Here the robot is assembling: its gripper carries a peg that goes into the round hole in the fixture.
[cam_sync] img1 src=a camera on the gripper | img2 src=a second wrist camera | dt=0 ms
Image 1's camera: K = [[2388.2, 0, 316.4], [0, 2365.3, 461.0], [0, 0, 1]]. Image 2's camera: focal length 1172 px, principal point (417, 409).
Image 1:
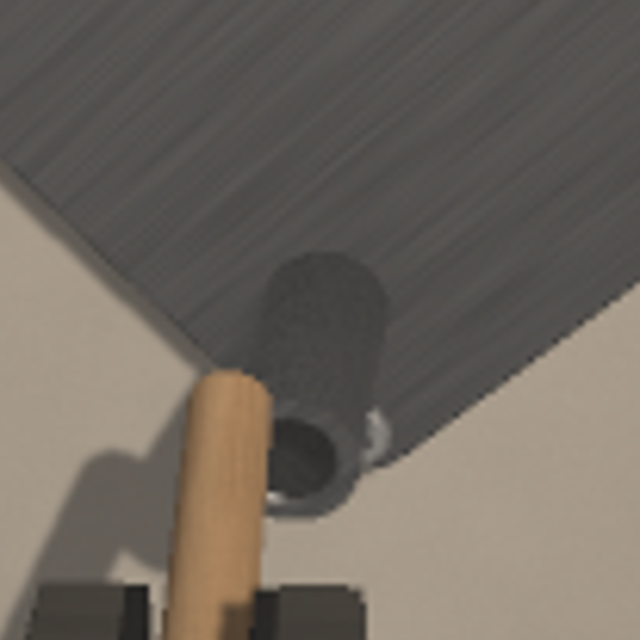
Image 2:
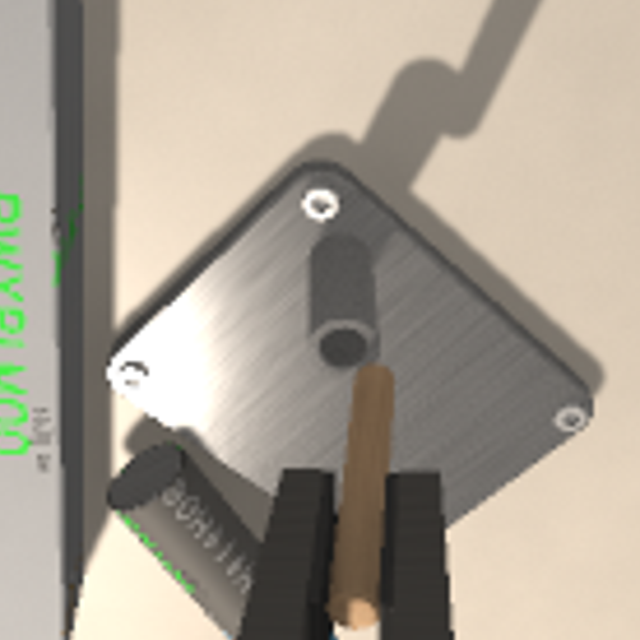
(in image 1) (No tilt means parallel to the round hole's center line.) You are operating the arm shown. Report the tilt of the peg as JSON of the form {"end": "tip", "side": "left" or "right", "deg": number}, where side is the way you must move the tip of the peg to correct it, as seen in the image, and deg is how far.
{"end": "tip", "side": "right", "deg": 6}
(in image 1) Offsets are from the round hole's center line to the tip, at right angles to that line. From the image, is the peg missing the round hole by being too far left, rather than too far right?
Yes
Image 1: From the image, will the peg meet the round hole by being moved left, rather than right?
No
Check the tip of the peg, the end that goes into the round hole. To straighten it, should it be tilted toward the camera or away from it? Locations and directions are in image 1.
Away from it
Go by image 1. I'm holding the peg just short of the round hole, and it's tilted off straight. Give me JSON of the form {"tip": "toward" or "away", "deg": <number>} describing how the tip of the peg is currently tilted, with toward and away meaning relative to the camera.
{"tip": "toward", "deg": 2}
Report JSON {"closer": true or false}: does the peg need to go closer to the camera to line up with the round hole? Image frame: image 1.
{"closer": false}
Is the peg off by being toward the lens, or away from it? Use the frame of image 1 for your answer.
Toward the lens, 4 mm.
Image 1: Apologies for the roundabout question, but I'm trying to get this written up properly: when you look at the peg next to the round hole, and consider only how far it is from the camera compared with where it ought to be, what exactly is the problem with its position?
It's too close to the camera
